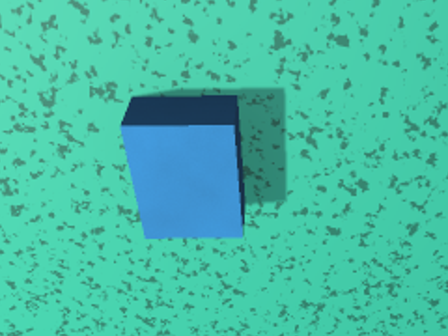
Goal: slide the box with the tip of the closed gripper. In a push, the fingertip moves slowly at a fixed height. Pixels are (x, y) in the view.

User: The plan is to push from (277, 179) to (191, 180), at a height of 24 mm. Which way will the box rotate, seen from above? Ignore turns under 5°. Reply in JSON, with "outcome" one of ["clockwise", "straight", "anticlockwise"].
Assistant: {"outcome": "straight"}
